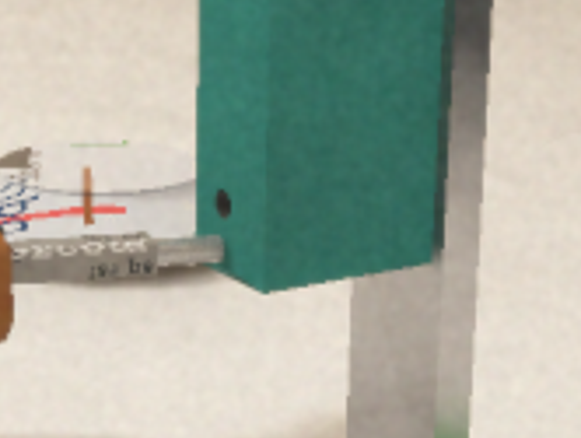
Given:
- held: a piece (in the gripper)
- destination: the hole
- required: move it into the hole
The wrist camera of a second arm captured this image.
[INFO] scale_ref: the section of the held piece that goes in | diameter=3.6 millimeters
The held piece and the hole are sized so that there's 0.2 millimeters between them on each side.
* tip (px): (219,248)
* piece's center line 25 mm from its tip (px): (34,260)
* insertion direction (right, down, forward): [0.85, -0.12, 0.51]

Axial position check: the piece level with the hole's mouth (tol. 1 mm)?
yes
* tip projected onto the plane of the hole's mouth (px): (223,247)

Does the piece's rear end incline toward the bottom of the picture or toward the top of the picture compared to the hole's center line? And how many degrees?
up, 5.0°

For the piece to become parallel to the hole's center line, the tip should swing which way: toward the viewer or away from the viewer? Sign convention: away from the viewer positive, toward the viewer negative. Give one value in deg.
13.5
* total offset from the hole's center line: 6 mm
